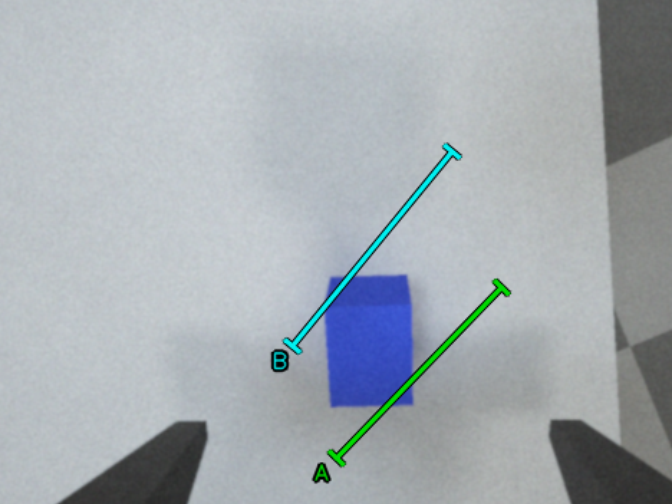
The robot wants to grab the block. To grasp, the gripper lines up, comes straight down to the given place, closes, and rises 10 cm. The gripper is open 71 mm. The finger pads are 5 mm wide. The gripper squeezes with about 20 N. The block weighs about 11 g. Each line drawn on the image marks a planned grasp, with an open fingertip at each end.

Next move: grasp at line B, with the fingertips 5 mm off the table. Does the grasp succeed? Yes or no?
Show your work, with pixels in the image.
Open fingertips: [292, 346] and [452, 151]
Way in: clear.
The fingers overlap it by 15 mm from their tips.
They only catch its edge, so the first finger pushes it aside.
Answer: No
